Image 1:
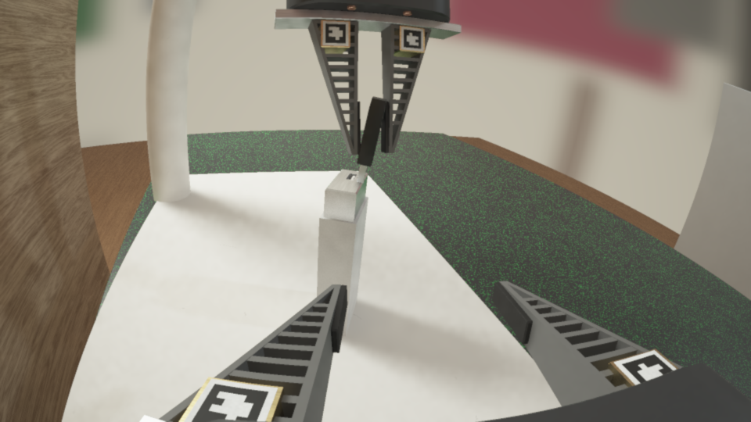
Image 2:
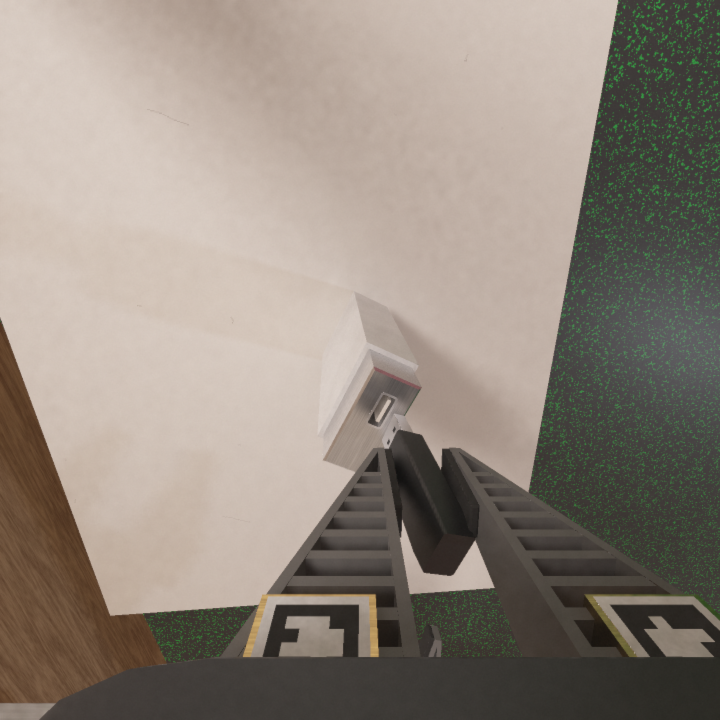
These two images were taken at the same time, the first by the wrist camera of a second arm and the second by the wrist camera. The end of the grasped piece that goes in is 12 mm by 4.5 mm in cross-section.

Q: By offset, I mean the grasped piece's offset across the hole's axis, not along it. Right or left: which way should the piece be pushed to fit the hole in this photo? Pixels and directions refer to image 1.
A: It should be pushed to the left.
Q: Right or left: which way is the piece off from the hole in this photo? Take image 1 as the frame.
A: It's off to the right.
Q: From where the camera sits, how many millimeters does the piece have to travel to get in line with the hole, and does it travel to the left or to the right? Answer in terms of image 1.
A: 6.2 mm, to the left
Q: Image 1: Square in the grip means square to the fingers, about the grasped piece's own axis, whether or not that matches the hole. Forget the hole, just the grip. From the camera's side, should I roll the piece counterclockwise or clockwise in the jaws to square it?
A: counterclockwise
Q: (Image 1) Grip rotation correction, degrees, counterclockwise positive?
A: +21°
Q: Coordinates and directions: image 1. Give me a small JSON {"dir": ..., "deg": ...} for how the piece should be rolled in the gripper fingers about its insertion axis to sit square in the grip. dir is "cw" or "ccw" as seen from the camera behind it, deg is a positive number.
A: {"dir": "ccw", "deg": 21}
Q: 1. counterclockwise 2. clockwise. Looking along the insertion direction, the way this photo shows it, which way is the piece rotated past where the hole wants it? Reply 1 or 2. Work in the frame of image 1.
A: 1
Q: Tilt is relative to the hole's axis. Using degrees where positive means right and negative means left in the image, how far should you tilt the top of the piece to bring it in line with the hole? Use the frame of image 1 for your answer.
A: -6°
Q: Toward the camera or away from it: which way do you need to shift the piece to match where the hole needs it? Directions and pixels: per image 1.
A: Away
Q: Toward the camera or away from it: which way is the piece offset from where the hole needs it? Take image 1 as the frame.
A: Toward
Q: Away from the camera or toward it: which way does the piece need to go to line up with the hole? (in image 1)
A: away
